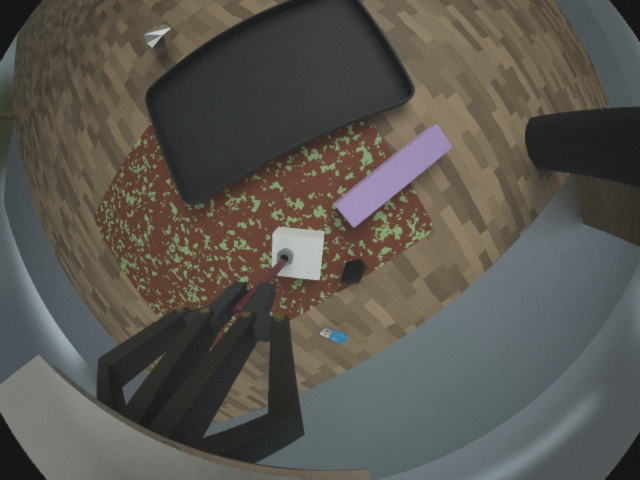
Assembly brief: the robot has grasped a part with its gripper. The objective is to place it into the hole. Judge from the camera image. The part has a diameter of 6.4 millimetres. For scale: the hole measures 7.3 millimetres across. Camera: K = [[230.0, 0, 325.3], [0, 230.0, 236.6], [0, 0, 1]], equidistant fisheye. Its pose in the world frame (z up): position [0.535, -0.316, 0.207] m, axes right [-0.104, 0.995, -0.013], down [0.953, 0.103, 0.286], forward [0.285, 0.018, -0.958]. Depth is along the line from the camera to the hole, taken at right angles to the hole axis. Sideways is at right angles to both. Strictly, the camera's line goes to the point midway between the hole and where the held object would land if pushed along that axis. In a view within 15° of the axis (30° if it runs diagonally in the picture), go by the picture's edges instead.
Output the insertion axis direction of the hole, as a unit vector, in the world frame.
[0.00, 0.00, -1.00]

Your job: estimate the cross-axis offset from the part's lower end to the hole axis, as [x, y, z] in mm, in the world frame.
[-0.1, 0.1, 0.0]

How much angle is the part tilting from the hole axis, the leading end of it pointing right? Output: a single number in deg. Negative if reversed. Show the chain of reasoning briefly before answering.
Leading end at [282, 262]
50 mm back along its center line: [254, 293]
If it were straight, that would be at [267, 295]
The difference has a component of 12.3 px left
At about 1.64 px/mm, that's 12.3 / 1.64 = 7.5 mm
Its tail end leans asin(7.5 / 50) = 9° that way, so its leading end points right
=> +9
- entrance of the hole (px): [284, 258]
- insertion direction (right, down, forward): [0.01, -0.29, 0.96]
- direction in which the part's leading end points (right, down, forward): [0.18, -0.28, 0.94]
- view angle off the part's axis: 31°
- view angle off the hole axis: 25°
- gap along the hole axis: 8.9 mm
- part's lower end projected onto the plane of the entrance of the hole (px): [284, 258]
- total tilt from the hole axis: 10°
